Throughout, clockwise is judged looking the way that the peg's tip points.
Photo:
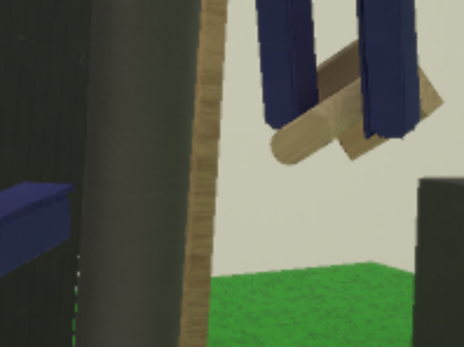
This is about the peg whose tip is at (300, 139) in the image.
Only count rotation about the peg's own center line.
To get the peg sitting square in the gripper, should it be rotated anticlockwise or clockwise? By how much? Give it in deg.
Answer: 32.0° anticlockwise
